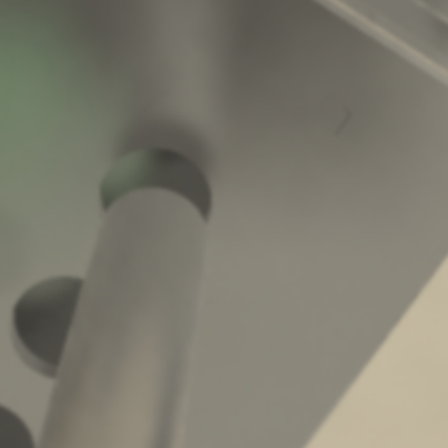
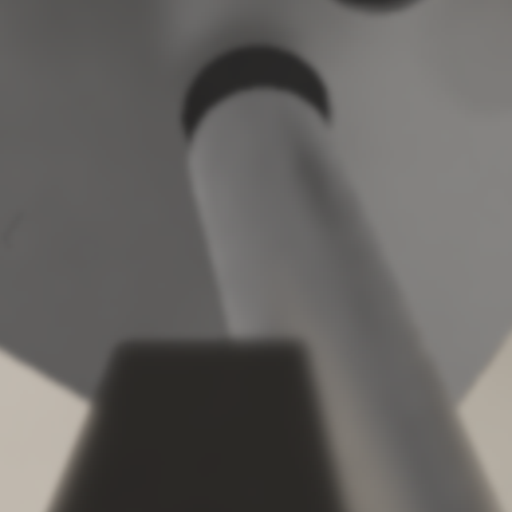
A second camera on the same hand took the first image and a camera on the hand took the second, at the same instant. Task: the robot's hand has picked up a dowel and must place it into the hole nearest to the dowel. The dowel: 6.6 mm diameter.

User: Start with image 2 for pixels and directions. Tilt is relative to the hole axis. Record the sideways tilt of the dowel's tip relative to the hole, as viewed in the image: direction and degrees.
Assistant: Left, 2°

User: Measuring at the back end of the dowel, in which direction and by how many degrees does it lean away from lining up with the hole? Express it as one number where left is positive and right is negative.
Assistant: -2°
